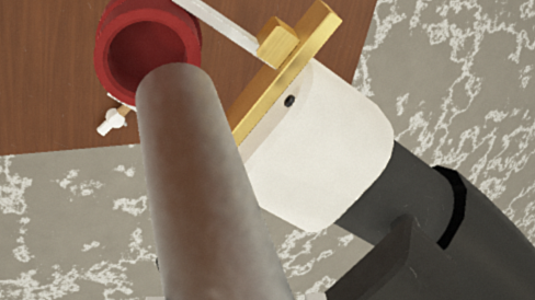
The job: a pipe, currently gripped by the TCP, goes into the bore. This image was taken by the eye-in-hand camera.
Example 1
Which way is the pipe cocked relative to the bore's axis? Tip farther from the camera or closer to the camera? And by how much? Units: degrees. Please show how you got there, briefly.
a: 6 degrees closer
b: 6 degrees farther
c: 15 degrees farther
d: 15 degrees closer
Tip at (175, 98)
50 mm back along its center line: (201, 202)
If it were straight, that would be at (180, 188)
The difference has a component of 15.5 px farther from the camera
At about 3.25 px/mm, that's 15.5 / 3.25 = 4.8 mm
Its tail end leans asin(4.8 / 50) = 6° that way, so its tip points closer to the camera
=> a

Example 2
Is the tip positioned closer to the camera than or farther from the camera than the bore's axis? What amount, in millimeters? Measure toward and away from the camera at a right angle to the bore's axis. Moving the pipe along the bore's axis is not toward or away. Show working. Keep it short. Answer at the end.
Tip at (175, 98), bore at (147, 60)
Gap along the axis ≈ 17.8 mm
Pushed straight in, it lands at (174, 76)
Its miss has a component of 15.8 px farther from the camera
Scale that way ≈ 2.62 px/mm
Offset = 15.8 / 2.62 = 6.0 mm
=> Farther, 6.0 mm

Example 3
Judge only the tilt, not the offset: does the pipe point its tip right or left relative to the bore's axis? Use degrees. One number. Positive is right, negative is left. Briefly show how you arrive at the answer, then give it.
Tip at (175, 98)
50 mm back along its center line: (201, 202)
If it were straight, that would be at (180, 188)
The difference has a component of 22.0 px right
At about 4.04 px/mm, that's 22.0 / 4.04 = 5.4 mm
Its tail end leans asin(5.4 / 50) = 6° that way, so its tip points left
=> -6
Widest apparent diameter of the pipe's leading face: 81 px
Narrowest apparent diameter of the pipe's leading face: 68 px
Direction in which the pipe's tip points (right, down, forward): [-0.22, -0.57, 0.79]
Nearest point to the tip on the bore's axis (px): (145, 81)
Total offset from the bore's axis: 11.5 mm
